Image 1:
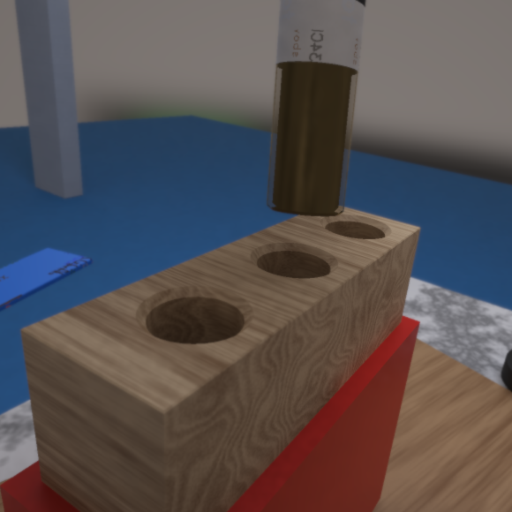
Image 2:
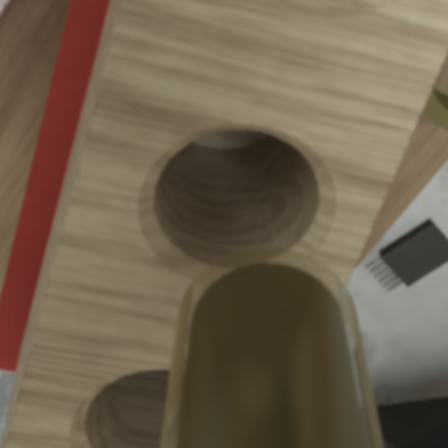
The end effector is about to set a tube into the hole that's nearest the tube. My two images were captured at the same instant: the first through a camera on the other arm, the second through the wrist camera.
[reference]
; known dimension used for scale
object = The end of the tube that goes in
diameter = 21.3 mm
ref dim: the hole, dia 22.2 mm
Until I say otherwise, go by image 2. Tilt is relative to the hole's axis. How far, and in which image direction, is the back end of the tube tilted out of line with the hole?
3° to the left
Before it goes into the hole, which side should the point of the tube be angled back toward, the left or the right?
It should be angled back toward the left.
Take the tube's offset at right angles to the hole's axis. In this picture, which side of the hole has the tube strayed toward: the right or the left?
It has strayed toward the right.
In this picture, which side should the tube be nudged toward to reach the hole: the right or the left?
It should be nudged toward the left.
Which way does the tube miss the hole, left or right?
right
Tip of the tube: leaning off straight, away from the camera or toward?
Away
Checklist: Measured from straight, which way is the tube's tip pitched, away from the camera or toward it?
The tip is pitched 10° away from the camera.
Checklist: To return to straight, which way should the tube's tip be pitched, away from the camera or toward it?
The tip should be pitched 10° toward the camera.
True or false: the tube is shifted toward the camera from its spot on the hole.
False
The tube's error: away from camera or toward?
Away from the camera.
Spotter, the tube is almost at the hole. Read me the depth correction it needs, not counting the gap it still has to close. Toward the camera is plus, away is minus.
+4.9 mm
